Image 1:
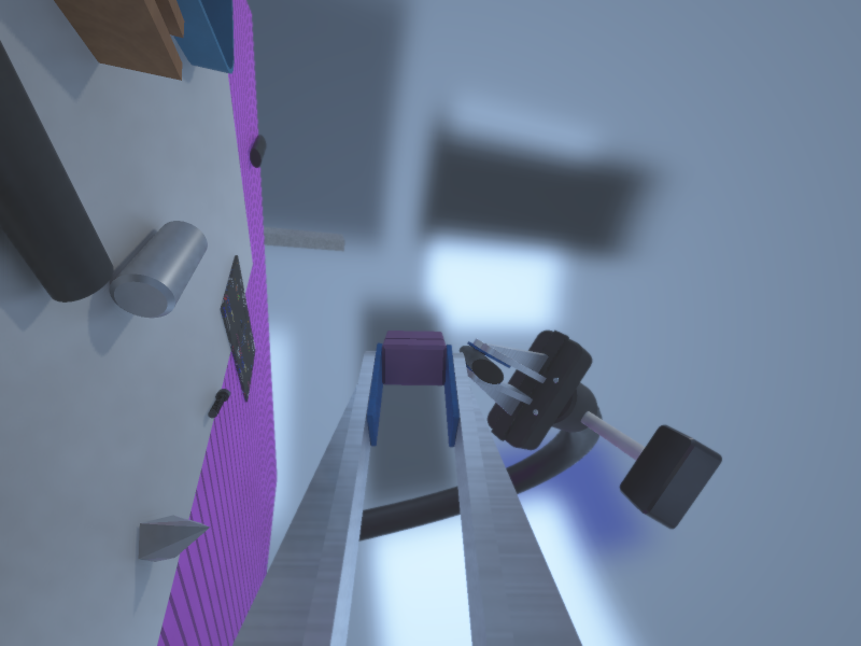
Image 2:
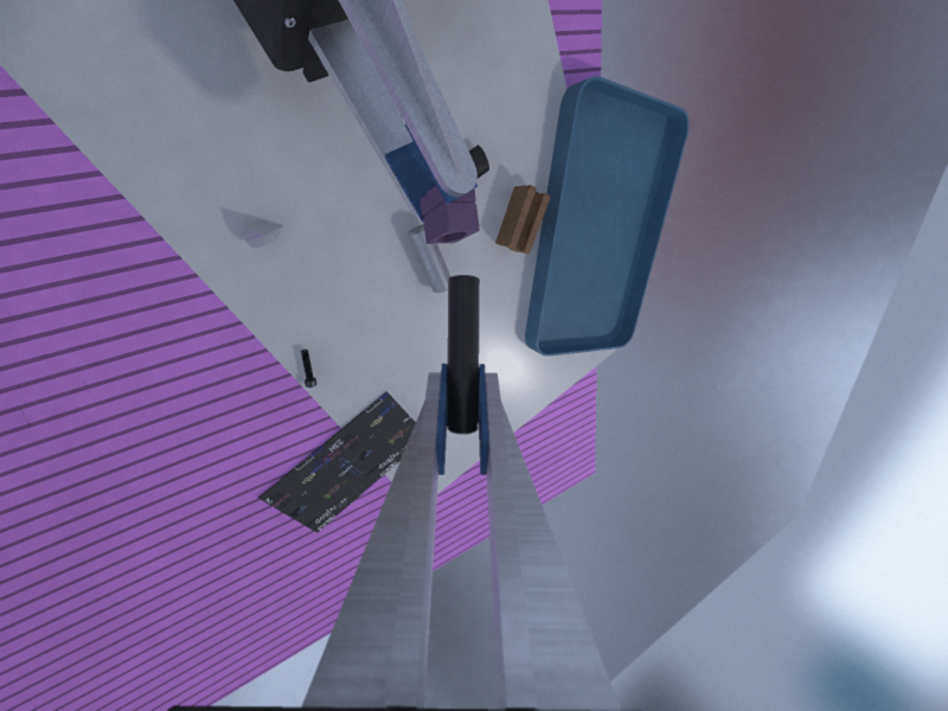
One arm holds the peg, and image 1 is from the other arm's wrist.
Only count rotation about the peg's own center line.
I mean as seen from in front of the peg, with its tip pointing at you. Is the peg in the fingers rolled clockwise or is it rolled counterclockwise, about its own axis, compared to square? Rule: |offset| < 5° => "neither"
neither
